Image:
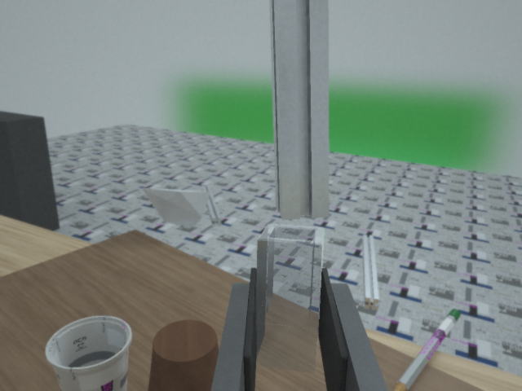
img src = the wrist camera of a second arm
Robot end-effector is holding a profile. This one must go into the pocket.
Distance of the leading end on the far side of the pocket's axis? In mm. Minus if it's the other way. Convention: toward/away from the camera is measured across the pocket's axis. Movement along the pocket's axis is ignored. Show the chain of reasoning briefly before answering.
Leading end at (301, 212), pocket at (292, 232)
Gap along the axis ≈ 7.0 mm
Pushed straight in, it lands at (299, 242)
Its miss has a component of 9.6 px to the near side
Scale that way ≈ 1.19 px/mm
Offset = 9.6 / 1.19 = 8.1 mm
Final answer: -8.1
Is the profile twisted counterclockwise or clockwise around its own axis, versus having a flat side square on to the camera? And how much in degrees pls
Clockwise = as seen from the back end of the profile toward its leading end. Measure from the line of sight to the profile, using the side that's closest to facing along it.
Counterclockwise, 12°
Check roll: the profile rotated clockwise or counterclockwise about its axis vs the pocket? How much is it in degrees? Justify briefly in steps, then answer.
Across its leading end, its midline runs from (279, 214) to (323, 211)
Matched to the pocket, that would run from (279, 212) to (323, 213)
So it's rolled about 17° counterclockwise
Final answer: Counterclockwise, 17°
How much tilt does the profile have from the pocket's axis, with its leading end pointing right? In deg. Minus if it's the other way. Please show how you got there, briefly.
Leading end at (301, 212)
30 mm back along its center line: (298, 74)
If it were straight, that would be at (307, 74)
The difference has a component of 8.7 px left
At about 4.78 px/mm, that's 8.7 / 4.78 = 1.8 mm
Its back end leans asin(1.8 / 30) = 3° that way, so its leading end points right
Final answer: +3
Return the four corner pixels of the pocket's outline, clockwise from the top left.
(275, 225), (315, 228), (313, 240), (268, 236)
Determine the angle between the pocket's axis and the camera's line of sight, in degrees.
74°
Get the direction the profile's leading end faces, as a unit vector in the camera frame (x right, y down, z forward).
[0.04, 0.98, 0.21]
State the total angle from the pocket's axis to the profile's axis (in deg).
4°
